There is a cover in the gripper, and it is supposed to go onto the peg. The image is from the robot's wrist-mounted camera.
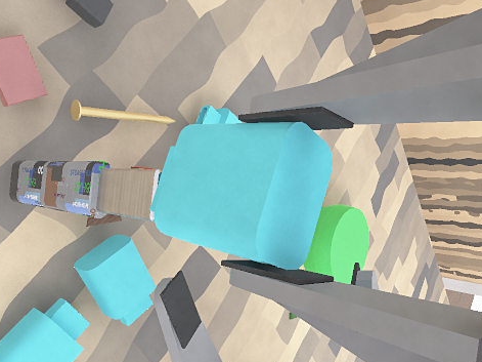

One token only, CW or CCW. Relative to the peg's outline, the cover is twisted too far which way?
CW
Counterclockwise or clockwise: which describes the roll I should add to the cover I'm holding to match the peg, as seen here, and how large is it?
Counterclockwise, 13°.
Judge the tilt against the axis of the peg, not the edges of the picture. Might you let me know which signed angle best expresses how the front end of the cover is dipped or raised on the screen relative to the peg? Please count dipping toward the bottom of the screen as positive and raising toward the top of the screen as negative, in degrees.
-2°
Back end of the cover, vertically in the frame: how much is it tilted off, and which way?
2°, down
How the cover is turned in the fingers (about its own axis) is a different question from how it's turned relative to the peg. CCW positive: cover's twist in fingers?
-13°
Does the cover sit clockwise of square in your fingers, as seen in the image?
Yes
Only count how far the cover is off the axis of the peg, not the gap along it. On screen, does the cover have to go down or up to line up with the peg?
Down
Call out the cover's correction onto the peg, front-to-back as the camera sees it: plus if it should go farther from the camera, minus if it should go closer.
-3.3 mm
